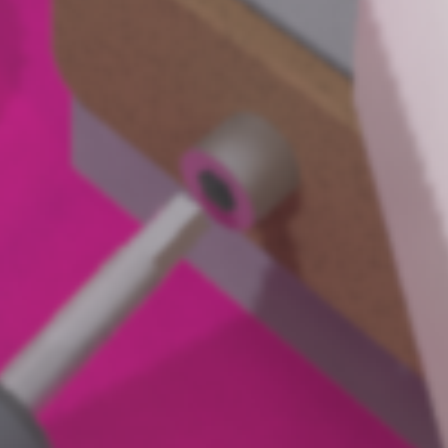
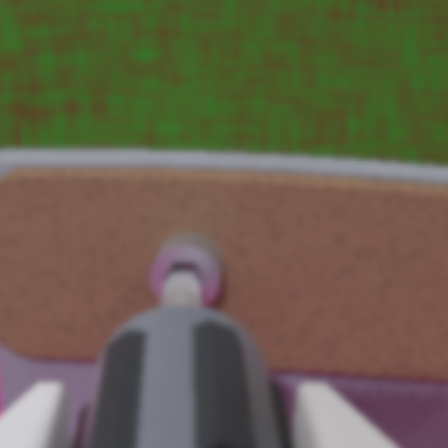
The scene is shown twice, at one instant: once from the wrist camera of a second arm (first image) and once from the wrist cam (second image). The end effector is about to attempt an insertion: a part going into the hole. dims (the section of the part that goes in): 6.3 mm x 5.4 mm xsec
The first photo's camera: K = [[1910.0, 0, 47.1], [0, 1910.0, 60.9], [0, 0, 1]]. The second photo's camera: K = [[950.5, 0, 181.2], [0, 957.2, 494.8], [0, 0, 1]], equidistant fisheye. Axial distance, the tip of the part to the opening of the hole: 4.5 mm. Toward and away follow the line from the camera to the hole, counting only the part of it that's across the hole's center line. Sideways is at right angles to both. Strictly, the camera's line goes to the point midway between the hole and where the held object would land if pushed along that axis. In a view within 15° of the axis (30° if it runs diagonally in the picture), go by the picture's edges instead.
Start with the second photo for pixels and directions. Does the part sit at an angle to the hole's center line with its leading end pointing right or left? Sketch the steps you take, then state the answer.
Leading end at (181, 287)
50 mm back along its center line: (181, 428)
If it were straight, that would be at (131, 423)
The difference has a component of 48.6 px right
At about 8.47 px/mm, that's 48.6 / 8.47 = 5.7 mm
Its back end leans asin(5.7 / 50) = 7° that way, so its leading end points left
=> left
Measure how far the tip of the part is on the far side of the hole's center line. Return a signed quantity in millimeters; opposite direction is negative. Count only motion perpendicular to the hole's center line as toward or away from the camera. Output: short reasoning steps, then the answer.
The second photo: leading end at (181, 287), hole at (184, 278)
The first photo: leading end at (191, 211), hole at (216, 191)
Let g be the gap along the axis, d the offset away from the second photo's camera, and s the offset to the right in the second photo
s ≈ 0.0 mm
In the second photo it looks 1.5 mm out along the axis: 0.33 g + 0.94 d = 1.5
In the first photo it looks 3.9 mm out along the axis: 0.88 g + 0.47 d - 0.05 s = 3.9
Solving: g = 4.4 mm, d = 0.0 mm
=> 0.0
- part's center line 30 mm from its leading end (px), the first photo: (31, 381)
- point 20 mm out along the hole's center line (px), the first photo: (99, 287)
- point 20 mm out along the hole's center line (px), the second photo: (169, 320)
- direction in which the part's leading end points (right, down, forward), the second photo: [0.00, -0.53, 0.85]
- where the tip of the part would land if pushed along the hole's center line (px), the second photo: (184, 278)
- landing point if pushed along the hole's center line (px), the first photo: (216, 191)
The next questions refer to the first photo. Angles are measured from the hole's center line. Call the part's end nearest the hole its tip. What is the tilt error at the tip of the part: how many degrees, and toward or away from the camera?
2° away from the camera
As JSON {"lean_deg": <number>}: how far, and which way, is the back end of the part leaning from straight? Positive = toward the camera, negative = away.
{"lean_deg": 2}
